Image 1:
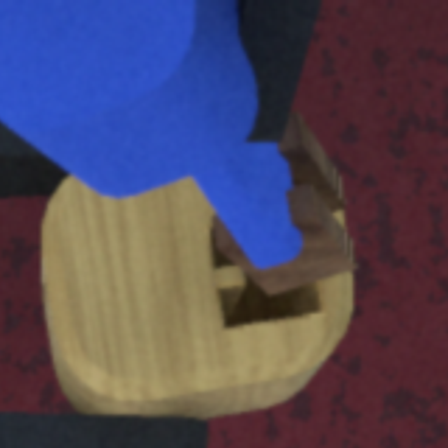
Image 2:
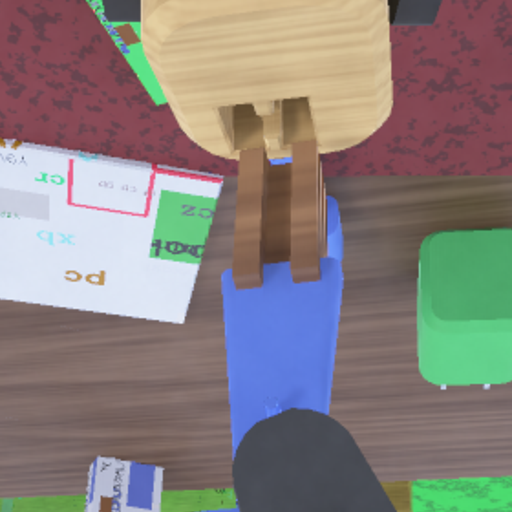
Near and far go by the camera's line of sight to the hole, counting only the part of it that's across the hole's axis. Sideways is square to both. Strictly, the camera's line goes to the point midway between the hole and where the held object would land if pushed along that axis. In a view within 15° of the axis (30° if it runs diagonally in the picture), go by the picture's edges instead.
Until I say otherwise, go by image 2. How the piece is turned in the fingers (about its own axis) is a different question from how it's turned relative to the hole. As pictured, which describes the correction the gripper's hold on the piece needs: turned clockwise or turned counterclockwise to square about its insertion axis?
It needs to be turned clockwise.

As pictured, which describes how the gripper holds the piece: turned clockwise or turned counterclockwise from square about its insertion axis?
It's held turned counterclockwise from square.

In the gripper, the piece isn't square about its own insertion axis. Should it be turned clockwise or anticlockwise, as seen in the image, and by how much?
clockwise, 13°

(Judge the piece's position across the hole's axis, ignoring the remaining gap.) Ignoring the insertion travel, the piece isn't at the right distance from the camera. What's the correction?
Bring it closer to the camera.

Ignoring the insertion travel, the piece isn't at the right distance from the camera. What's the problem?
It's too far from the camera.

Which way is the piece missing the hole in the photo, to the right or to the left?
It's missing it to the right.

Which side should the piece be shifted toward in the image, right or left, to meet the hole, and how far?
Left, 1.6 mm

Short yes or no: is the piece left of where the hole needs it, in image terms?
No

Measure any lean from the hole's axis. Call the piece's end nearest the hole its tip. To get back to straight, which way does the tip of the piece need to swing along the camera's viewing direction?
Toward the camera

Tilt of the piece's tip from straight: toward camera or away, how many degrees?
Away, 23°

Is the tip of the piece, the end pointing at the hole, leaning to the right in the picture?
Yes

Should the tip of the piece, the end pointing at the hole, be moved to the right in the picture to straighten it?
No

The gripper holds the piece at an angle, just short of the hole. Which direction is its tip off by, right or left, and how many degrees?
Right, 2 degrees
